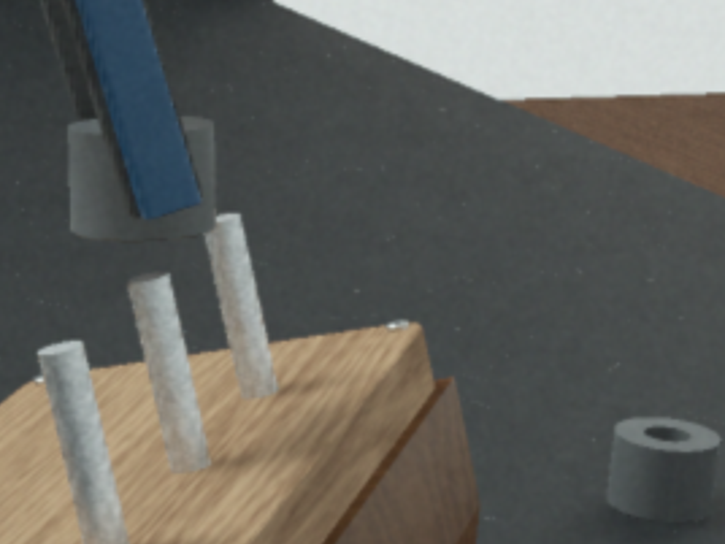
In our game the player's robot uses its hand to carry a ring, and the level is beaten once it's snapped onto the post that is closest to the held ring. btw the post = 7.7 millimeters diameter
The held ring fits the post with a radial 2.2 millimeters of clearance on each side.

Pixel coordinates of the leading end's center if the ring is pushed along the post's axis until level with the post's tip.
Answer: (152, 269)
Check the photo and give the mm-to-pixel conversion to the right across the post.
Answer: 5.5
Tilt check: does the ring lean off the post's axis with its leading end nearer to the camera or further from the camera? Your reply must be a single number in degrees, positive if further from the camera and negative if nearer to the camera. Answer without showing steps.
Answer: +0.4
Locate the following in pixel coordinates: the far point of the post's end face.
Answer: (146, 273)
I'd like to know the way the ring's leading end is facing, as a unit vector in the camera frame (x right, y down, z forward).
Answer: [0.03, 0.98, 0.21]
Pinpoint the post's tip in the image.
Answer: (147, 277)
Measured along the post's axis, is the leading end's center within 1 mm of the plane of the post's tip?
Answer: no
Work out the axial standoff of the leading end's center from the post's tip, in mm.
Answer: 7.7 mm
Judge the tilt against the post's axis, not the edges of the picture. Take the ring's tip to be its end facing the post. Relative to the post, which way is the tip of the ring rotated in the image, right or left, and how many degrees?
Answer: Left, 11.2 degrees
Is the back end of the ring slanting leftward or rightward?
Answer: It slants rightward.
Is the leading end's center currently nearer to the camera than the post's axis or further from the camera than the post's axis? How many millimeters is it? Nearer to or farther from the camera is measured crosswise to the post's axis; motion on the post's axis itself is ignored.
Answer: Can't tell exactly from this view: somewhere between 2.0 mm nearer and 11.0 mm further. I'd look again from closer, or from another side.
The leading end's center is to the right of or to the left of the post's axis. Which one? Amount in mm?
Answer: right, 1.2 mm
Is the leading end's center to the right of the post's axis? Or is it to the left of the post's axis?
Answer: right
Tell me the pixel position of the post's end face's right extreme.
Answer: (168, 272)
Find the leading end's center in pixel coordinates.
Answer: (143, 229)
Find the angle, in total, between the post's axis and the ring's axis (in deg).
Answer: 11.2 degrees
